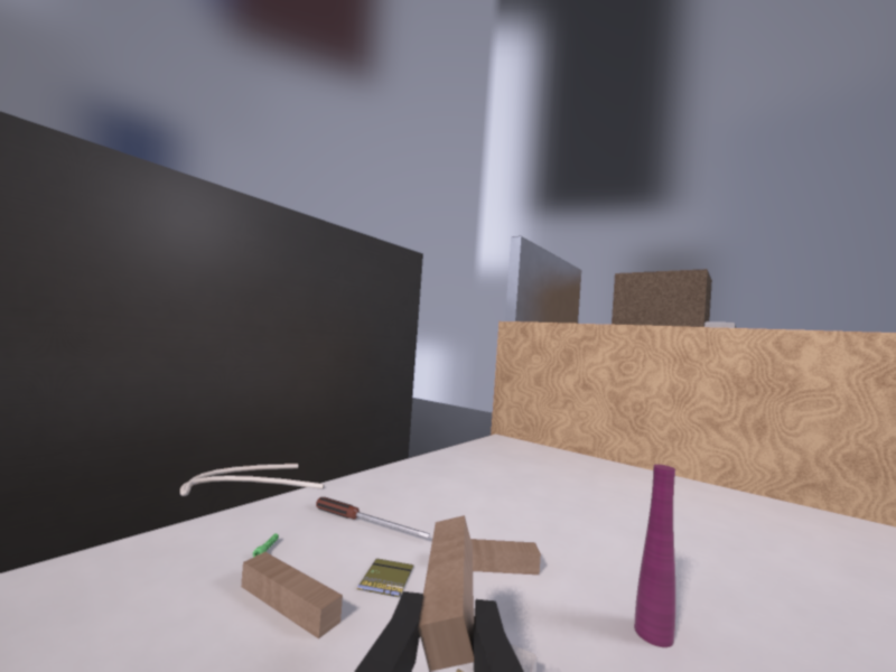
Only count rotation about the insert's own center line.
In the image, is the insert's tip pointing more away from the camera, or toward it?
away
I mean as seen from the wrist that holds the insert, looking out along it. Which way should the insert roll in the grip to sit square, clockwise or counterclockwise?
clockwise
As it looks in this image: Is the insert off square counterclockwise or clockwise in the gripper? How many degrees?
counterclockwise, 19°
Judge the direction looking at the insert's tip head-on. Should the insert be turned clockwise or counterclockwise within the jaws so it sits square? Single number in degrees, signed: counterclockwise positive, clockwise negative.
+19
